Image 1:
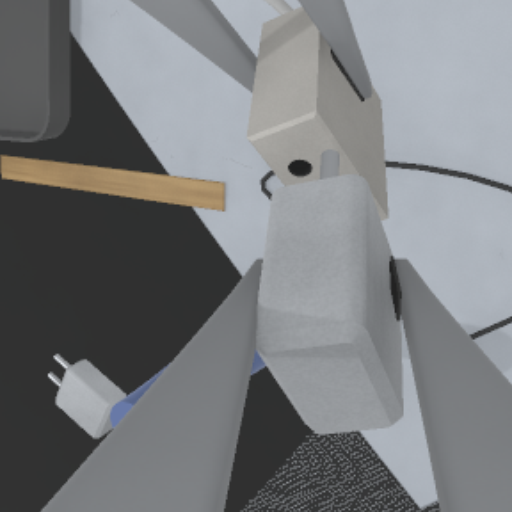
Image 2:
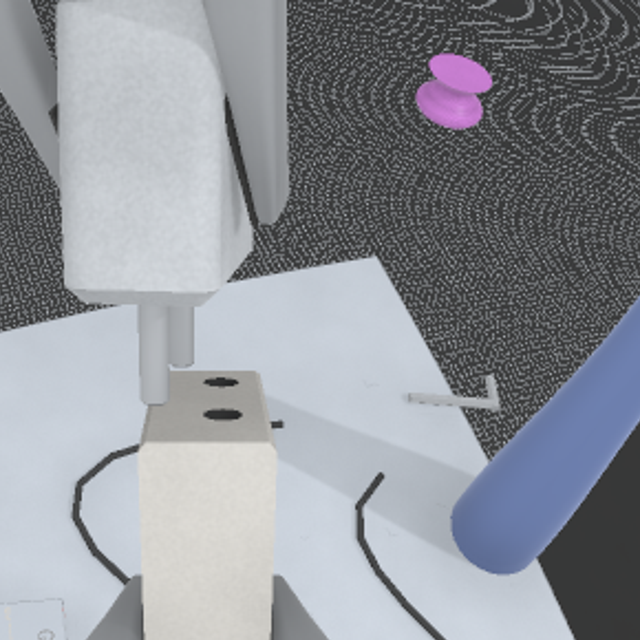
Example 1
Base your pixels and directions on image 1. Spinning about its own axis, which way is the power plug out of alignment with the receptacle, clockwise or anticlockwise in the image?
It's out clockwise.
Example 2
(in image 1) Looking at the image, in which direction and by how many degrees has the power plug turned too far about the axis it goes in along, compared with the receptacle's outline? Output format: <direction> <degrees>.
clockwise 10
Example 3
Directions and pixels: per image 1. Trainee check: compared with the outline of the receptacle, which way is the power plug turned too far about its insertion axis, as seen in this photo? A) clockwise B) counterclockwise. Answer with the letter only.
A
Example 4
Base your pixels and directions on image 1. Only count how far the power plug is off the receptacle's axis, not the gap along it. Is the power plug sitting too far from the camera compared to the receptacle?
No
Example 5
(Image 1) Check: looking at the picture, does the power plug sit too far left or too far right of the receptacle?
Too far right
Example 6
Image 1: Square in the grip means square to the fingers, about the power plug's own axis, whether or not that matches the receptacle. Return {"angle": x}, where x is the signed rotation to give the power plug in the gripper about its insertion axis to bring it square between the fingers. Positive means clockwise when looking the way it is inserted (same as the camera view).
{"angle": 16}
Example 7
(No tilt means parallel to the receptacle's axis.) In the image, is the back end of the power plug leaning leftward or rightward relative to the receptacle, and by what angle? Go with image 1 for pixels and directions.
Leftward, 2°
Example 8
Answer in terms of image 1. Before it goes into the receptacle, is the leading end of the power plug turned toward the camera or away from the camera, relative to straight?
away
